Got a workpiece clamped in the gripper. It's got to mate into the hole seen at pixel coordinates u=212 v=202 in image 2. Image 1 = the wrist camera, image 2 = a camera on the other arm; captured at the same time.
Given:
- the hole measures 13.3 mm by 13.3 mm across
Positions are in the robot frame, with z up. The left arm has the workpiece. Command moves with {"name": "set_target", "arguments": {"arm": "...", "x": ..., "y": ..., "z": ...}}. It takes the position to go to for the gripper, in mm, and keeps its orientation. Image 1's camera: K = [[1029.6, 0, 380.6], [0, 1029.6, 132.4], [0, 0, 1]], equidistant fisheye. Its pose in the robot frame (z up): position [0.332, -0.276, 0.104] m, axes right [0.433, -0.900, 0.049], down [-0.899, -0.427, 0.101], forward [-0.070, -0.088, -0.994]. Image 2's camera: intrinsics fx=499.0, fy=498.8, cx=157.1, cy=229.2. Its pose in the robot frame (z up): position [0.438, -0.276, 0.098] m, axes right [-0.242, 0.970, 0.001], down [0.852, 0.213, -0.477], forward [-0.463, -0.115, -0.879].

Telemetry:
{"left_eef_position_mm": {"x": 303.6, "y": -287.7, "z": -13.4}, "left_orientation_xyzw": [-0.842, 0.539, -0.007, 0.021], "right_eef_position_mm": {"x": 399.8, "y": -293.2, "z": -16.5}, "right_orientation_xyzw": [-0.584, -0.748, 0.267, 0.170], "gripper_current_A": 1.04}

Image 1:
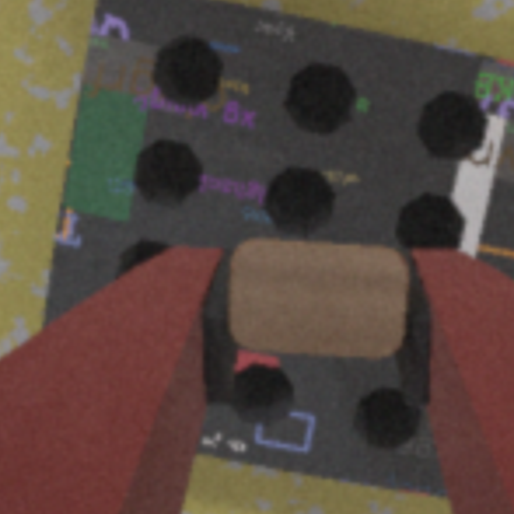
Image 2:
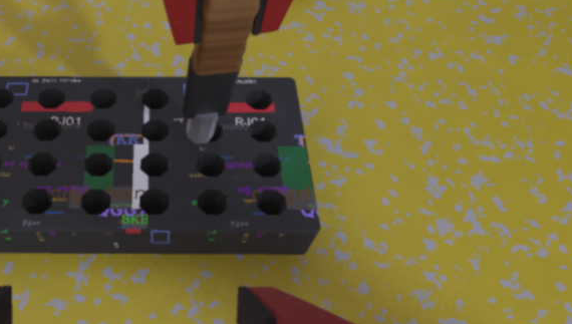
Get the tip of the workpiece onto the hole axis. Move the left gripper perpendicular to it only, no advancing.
{"name": "set_target", "arguments": {"arm": "left", "x": 333.3, "y": -274.9, "z": -13.4}}
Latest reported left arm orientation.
[-0.842, 0.539, -0.007, 0.021]
